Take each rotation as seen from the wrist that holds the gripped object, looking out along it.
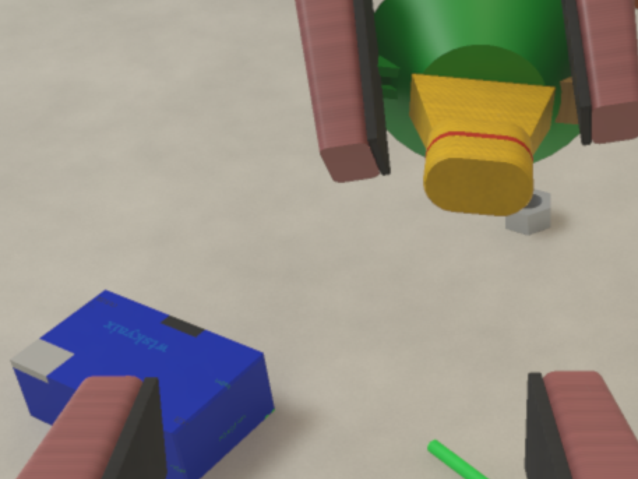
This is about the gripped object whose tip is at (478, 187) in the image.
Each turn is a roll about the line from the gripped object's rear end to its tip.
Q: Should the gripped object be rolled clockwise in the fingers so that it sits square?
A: Yes

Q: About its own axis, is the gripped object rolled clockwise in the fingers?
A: No
